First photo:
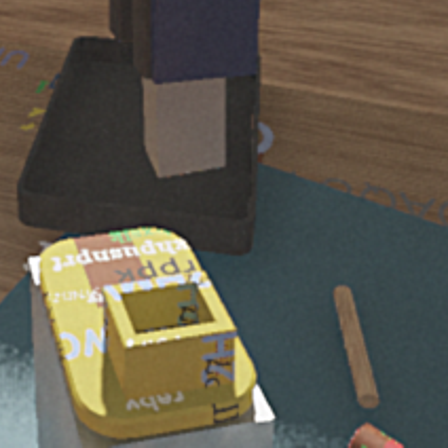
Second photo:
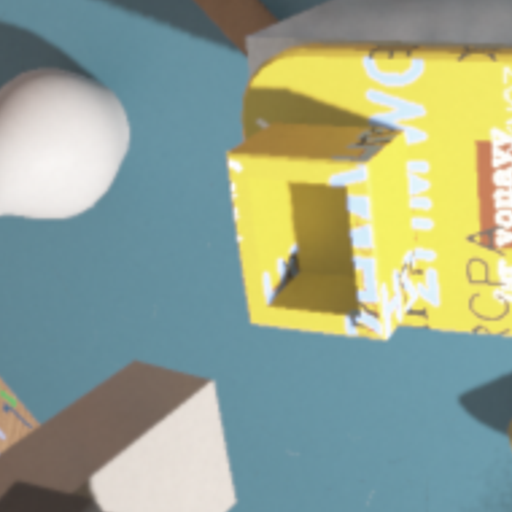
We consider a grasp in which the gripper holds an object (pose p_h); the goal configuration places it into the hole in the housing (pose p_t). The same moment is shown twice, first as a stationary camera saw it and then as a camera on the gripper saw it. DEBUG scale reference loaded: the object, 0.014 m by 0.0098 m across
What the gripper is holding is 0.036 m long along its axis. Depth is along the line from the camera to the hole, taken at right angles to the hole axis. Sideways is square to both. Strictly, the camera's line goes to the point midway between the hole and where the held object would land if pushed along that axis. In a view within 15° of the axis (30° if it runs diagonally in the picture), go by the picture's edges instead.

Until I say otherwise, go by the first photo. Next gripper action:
Swing the object's tail end 6.2 deg farther from the camera, pivoting on its tip. Shift the object 3.9 mm left and 3.1 mm closer to the camera. Then guide it straight in.
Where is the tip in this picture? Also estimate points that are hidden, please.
x=184, y=160
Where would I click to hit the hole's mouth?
x=166, y=307
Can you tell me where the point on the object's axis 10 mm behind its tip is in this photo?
x=183, y=120
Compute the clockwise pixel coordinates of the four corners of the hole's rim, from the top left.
x=118, y=292, x=195, y=280, x=217, y=322, x=134, y=335
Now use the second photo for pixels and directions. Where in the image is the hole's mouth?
x=304, y=248
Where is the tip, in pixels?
x=188, y=428
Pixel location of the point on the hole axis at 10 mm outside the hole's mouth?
x=270, y=281
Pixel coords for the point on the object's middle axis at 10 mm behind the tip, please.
x=129, y=478
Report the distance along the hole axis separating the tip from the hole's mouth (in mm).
34.9
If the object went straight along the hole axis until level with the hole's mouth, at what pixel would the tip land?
x=320, y=283
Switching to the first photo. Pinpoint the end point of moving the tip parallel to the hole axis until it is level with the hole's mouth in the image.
x=184, y=298
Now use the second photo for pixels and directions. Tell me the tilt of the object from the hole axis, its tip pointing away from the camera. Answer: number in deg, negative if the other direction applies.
-2.2
